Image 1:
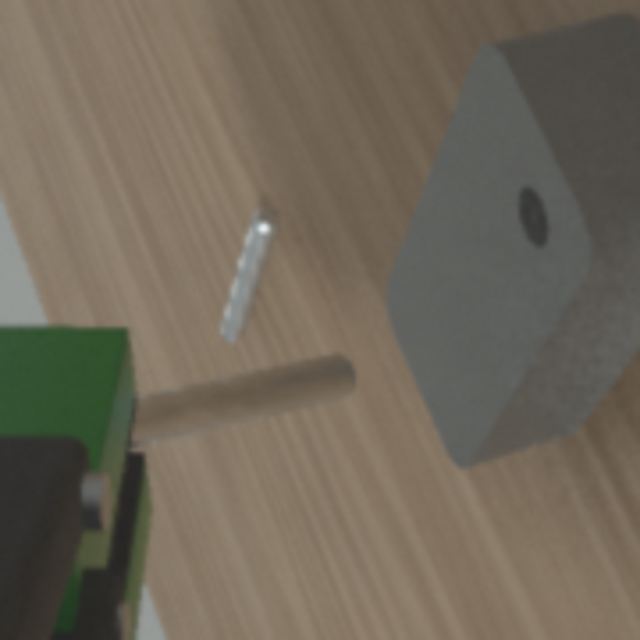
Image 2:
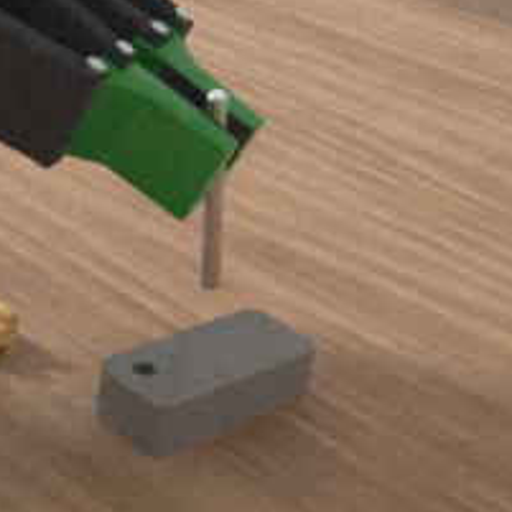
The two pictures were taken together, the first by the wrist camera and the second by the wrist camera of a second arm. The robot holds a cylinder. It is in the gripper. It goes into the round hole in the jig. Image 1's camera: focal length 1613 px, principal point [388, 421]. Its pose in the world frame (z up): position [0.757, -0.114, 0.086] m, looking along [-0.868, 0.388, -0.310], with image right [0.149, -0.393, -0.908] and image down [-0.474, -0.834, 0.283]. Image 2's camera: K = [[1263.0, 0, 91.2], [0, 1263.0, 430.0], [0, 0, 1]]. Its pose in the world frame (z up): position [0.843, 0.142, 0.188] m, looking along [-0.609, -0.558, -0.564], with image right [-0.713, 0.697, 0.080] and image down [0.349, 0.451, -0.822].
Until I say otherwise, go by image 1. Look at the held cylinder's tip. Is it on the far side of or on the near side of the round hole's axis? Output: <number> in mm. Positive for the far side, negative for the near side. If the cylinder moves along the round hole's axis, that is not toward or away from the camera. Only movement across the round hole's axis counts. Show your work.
Image 1: tip at [348, 374], round hole at [533, 216]
Image 2: tip at [210, 286], round hole at [143, 369]
Let g be the gap along the axis, d the offset away from image 1's camera, and s the offset downward in image 1
s ≈ 10.5 mm
In image 1 it looks 23.9 mm out along the axis: 0.91 g + 0.42 d - 0.01 s = 23.9
In image 2 it looks 14.8 mm across the axis (right is positive): 0.93 d - 0.37 s = 14.8
Solving: g = 17.1 mm, d = 20.1 mm
Answer: 20.1
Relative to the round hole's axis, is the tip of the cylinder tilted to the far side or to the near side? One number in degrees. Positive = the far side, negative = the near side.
8
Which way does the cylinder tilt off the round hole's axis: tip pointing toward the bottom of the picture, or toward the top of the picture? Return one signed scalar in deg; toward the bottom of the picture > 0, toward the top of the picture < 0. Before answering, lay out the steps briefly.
Tip at [348, 374]
20 mm back along its center line: [180, 412]
If it were straight, that would be at [176, 425]
The difference has a component of 12.7 px toward the top of the picture
At about 9.48 px/mm, that's 12.7 / 9.48 = 1.3 mm
Its rear end leans asin(1.3 / 20) = 4° that way, so its tip points toward the bottom of the picture
Answer: 4
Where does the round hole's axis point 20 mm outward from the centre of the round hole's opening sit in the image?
[352, 266]
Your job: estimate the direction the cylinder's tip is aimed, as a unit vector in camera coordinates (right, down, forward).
[0.87, -0.21, 0.44]
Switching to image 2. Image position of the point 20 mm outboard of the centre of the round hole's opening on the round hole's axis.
[152, 301]
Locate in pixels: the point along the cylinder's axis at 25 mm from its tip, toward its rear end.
[213, 203]
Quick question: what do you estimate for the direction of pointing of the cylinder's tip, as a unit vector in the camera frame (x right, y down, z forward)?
[0.03, 0.76, 0.65]
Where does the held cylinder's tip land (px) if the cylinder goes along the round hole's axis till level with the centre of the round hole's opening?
[202, 342]
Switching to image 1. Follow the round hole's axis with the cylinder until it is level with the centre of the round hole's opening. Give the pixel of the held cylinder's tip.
[486, 332]
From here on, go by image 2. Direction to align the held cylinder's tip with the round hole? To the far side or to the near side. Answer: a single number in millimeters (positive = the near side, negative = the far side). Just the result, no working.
17.7
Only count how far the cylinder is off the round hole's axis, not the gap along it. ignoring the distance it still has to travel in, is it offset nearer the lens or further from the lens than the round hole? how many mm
further from the lens, 17.7 mm
